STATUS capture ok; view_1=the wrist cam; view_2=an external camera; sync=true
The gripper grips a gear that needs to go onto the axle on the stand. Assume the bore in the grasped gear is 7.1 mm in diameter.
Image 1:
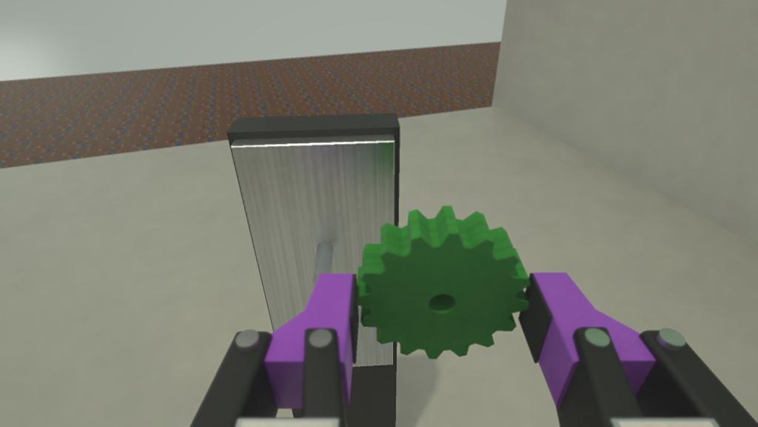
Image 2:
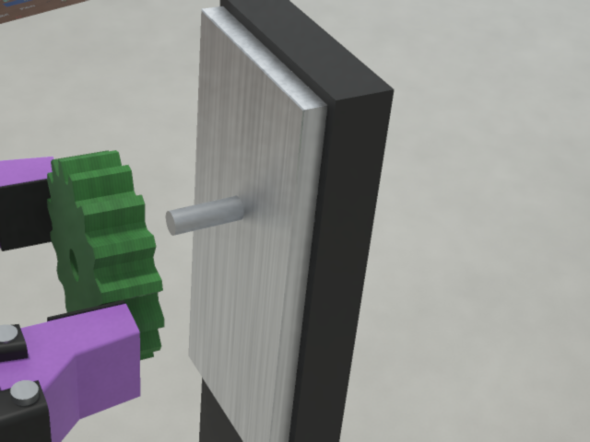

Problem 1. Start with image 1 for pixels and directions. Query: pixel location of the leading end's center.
(437,272)

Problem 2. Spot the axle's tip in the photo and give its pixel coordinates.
(321,280)

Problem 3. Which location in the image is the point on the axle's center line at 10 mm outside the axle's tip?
(319,299)

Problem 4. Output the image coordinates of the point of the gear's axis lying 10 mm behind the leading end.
(441,298)

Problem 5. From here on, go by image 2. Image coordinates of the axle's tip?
(170,223)

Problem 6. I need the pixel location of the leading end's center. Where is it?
(130,253)

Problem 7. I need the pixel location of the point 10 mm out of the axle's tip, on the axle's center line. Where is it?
(133,231)

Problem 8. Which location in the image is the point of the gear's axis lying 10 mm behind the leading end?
(83,263)

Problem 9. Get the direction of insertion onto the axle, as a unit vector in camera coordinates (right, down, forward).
[0.88, -0.21, 0.43]

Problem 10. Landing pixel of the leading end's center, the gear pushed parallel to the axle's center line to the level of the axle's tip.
(236,228)

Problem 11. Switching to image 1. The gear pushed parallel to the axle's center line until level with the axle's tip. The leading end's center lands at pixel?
(424,223)

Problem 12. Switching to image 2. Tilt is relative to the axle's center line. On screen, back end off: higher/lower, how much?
Higher, 2°

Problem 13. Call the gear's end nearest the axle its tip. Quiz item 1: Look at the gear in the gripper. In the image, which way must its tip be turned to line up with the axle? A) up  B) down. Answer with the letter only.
A

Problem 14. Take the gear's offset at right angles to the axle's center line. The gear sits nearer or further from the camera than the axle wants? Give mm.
Nearer, 42.6 mm.

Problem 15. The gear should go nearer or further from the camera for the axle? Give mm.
Further, 42.6 mm.

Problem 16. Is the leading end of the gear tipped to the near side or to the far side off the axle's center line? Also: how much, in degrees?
3 degrees to the near side

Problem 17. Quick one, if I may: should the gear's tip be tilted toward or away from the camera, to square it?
Away

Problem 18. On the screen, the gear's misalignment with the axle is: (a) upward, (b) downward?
(b) downward

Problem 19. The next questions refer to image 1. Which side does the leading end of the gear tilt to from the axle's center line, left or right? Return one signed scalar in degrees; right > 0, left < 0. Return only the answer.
4

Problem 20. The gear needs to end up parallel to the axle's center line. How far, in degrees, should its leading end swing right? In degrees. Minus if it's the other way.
-4
